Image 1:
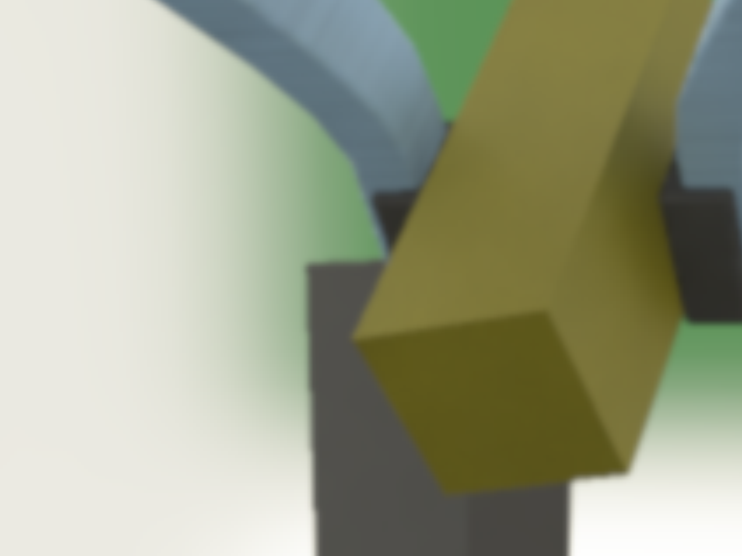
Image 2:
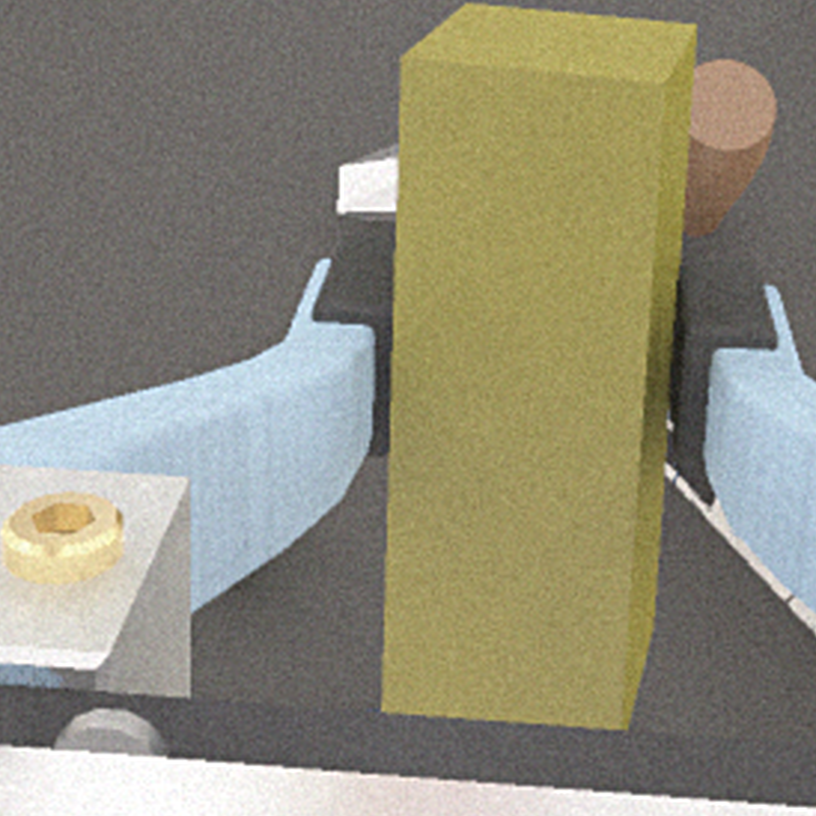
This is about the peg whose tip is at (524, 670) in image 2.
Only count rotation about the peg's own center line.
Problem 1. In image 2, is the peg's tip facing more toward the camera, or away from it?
Away
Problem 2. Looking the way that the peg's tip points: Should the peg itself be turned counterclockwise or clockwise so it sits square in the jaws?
Counterclockwise
